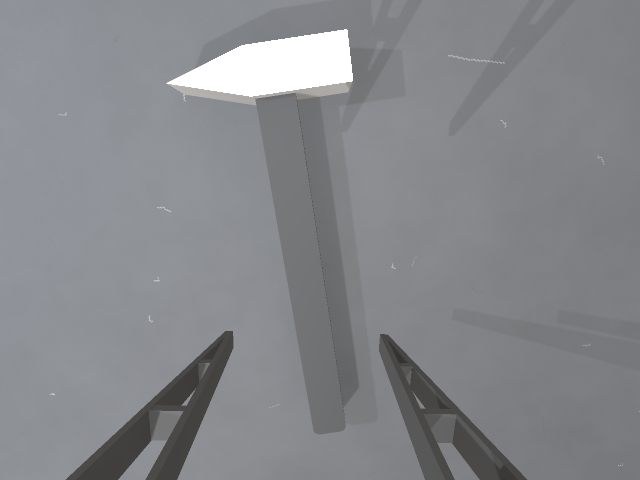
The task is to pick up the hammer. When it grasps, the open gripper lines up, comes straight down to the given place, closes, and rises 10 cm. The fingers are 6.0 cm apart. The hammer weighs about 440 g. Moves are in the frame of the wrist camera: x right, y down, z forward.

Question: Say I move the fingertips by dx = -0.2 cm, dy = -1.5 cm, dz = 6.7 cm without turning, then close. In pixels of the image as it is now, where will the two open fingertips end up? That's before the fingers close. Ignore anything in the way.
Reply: (258, 281) and (355, 283)

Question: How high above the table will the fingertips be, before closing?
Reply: 2.1 cm

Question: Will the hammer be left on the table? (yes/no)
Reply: yes

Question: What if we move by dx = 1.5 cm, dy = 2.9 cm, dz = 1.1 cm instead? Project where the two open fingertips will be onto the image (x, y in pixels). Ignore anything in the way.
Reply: (273, 397) and (408, 399)

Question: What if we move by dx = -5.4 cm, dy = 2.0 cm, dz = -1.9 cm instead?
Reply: (64, 411) and (236, 413)

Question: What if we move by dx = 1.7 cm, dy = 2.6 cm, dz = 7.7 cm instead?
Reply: (292, 342) and (384, 344)

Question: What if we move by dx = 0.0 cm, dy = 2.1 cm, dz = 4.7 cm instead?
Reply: (255, 351) and (364, 353)

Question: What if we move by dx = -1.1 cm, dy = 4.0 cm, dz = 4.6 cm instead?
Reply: (235, 387) and (344, 388)

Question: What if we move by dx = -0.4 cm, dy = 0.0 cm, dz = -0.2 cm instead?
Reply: (221, 340) and (369, 343)

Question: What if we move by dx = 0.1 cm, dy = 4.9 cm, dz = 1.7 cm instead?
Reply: (244, 435) and (374, 437)
